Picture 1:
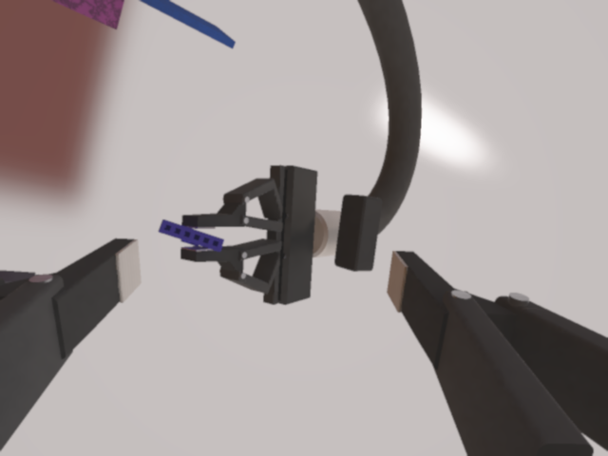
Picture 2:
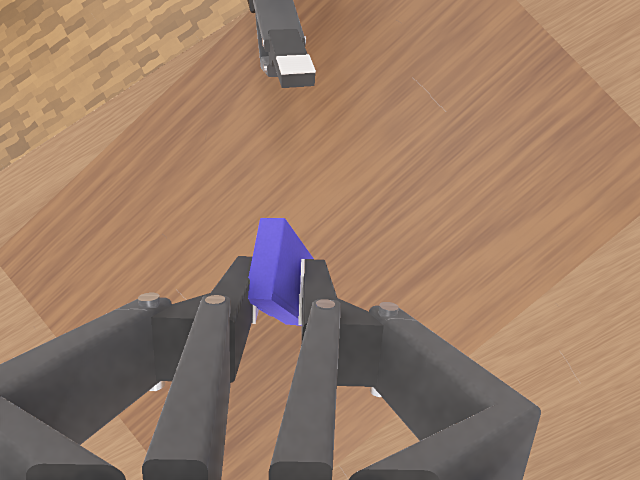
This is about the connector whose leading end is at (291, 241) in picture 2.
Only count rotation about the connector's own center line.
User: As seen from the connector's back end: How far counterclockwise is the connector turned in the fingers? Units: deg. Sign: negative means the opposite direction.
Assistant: 17
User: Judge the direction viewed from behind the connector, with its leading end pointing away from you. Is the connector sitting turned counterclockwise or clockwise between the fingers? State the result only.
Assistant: Counterclockwise
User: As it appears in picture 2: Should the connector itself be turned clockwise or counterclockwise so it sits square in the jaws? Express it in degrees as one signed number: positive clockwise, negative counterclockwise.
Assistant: 17
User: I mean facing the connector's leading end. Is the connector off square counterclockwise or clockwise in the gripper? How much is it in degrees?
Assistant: 17° clockwise
